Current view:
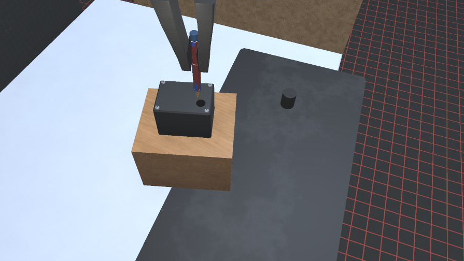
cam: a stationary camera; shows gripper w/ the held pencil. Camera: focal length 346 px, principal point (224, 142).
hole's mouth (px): (200, 103)
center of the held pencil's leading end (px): (198, 99)
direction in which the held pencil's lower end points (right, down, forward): [-0.01, 0.65, 0.76]
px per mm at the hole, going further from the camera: 0.6
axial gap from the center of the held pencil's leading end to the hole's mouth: 6 mm
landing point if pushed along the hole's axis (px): (198, 102)
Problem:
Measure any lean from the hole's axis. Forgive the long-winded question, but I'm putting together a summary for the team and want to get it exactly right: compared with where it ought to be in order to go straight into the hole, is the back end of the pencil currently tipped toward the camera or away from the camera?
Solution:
Away
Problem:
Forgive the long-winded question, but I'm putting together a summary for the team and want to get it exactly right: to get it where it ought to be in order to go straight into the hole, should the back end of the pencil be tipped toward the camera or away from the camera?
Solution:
Toward
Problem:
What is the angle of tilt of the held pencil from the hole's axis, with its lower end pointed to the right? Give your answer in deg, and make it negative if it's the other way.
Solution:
0
